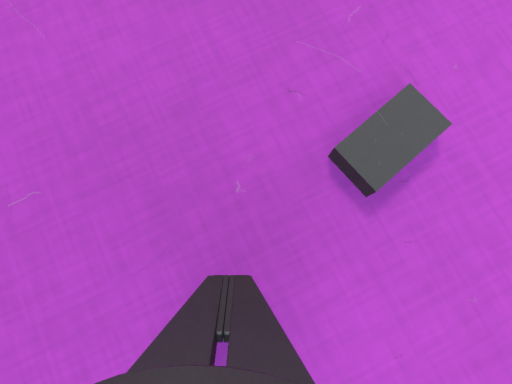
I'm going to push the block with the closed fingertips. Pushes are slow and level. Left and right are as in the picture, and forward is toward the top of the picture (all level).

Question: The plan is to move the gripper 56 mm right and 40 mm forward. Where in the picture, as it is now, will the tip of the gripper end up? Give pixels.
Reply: [374, 171]

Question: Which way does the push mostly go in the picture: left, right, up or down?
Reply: right

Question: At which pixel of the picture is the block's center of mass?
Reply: [387, 140]

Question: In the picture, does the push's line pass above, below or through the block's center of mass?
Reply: Below it

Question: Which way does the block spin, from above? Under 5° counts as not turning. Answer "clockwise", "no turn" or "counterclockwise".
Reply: counterclockwise
